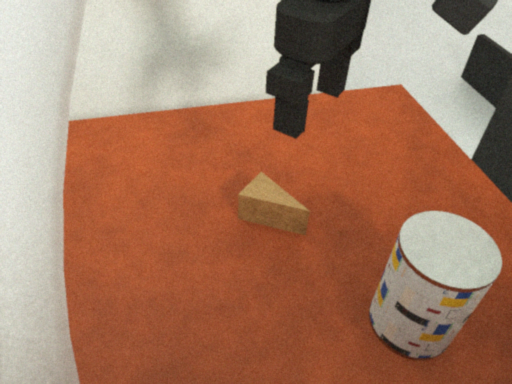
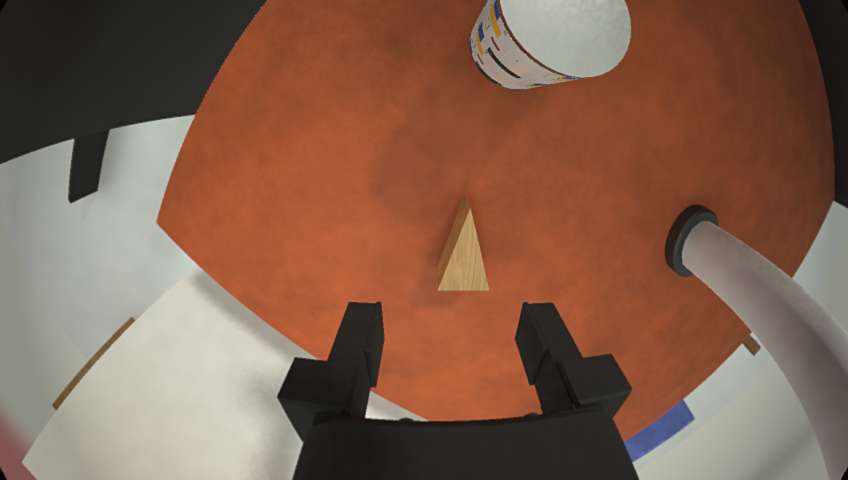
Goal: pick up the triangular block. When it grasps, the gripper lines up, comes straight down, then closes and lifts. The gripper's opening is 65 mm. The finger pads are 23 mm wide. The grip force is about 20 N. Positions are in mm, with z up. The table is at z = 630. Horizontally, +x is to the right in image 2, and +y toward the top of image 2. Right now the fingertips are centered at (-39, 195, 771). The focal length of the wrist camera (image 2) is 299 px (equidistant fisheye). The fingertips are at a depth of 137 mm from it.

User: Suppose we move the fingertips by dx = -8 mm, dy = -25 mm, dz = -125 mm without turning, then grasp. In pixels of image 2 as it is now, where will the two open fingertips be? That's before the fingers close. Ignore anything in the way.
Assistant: (394, 251) and (468, 252)

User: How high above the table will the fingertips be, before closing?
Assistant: 15 mm

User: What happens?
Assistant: A finger hits the triangular block on the way in.

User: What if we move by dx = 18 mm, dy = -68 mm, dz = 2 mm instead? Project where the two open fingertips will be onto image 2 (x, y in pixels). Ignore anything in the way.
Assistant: (422, 407) and (525, 402)

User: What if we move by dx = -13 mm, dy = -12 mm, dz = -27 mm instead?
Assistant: (368, 307) and (482, 308)

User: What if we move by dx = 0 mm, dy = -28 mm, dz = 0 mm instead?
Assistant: (387, 360) and (508, 360)

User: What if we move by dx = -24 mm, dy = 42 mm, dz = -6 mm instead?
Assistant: (325, 233) and (475, 235)
